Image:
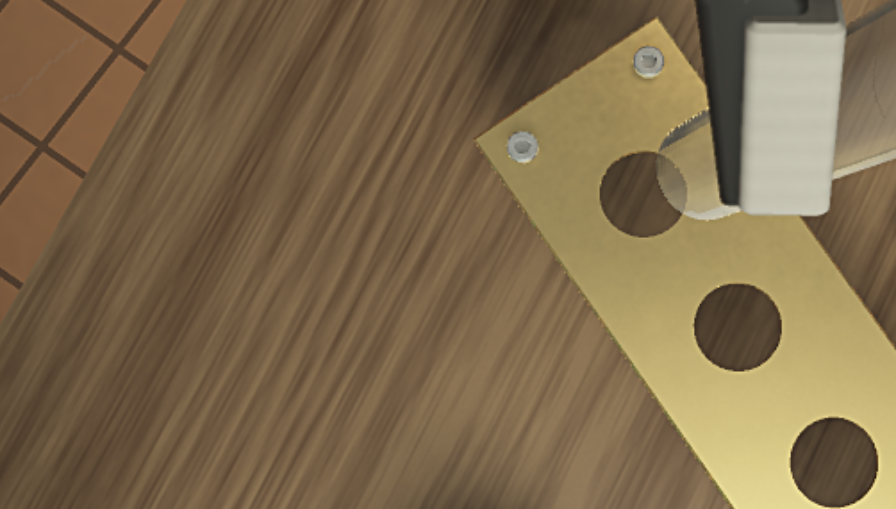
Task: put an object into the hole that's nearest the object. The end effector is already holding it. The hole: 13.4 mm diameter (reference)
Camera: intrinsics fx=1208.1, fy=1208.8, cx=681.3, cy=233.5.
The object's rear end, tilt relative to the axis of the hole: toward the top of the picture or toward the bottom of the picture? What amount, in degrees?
down, 1°
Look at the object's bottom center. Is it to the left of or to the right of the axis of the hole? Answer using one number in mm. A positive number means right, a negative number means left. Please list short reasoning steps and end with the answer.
Bottom at [701, 170], hole at [643, 193]
Gap along the axis ≈ 39.9 mm
Pushed straight in, it lands at [681, 218]
Its miss has a component of 38.1 px right
Scale that way ≈ 6.58 px/mm
Offset = 38.1 / 6.58 = 5.8 mm
=> 5.8
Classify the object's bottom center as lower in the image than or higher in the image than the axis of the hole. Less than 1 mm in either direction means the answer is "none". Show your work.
Bottom at [701, 170], hole at [643, 193]
Gap along the axis ≈ 39.9 mm
Pushed straight in, it lands at [681, 218]
Its miss has a component of 23.9 px toward the bottom of the picture
Scale that way ≈ 6.52 px/mm
Offset = 23.9 / 6.52 = 3.7 mm
=> lower
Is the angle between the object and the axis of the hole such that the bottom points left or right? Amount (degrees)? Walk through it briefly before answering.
Bottom at [701, 170]
30 mm back along its center line: [809, 120]
If it were straight, that would be at [726, 113]
The difference has a component of 84.4 px right
At about 10.45 px/mm, that's 84.4 / 10.45 = 8.1 mm
Its rear end leans asin(8.1 / 30) = 16° that way, so its bottom points left
=> left, 16°
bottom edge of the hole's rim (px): [643, 237]
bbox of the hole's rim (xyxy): [599, 150, 687, 237]
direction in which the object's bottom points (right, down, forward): [-0.33, 0.11, 0.94]
